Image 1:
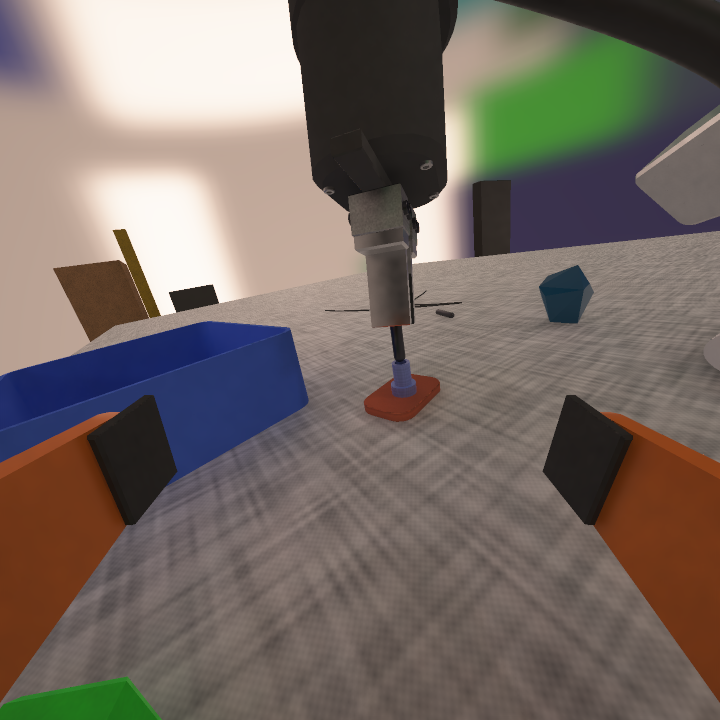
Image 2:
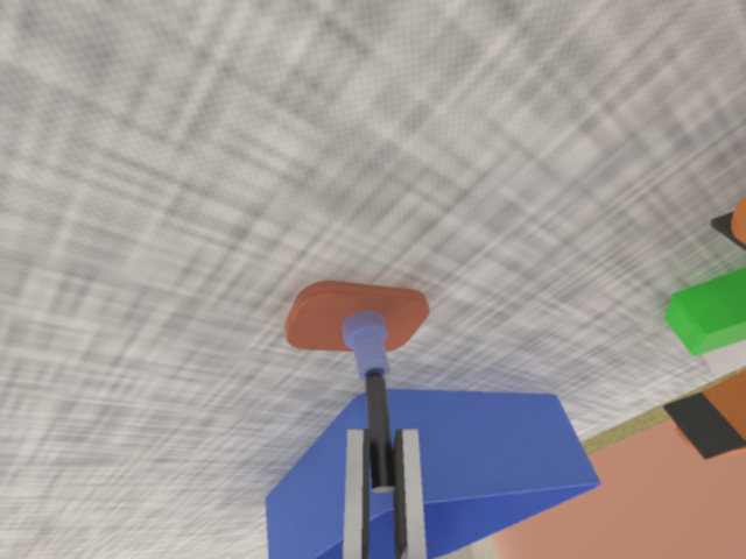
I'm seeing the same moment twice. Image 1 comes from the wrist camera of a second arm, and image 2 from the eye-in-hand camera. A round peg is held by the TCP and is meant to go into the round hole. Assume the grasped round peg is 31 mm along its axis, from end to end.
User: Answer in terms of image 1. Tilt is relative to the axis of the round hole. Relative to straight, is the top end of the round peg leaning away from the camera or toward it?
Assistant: It leans 8 degrees away from the camera.
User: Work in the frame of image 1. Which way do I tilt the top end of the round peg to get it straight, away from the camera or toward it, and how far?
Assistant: Toward the camera, 8 degrees
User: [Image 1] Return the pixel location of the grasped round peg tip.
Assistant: [400, 361]
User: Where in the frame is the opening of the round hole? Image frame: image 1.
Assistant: [400, 362]
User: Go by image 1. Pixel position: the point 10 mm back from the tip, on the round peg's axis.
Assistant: [397, 343]
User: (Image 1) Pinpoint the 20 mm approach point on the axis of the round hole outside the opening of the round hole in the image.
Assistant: [395, 325]
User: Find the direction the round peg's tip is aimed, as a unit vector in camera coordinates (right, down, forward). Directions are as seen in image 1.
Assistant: [0.15, 0.97, 0.20]
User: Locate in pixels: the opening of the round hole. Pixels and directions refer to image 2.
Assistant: [374, 373]
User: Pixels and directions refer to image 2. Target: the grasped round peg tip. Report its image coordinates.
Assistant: [374, 373]
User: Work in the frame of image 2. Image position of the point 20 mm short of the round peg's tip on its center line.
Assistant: [380, 443]
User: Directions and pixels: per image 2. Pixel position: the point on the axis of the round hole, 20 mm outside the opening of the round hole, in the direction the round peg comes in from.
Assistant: [390, 440]
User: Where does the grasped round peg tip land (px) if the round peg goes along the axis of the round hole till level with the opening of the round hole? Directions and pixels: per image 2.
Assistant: [374, 373]
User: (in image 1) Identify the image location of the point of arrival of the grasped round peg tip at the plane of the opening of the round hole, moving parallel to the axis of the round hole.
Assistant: [400, 362]
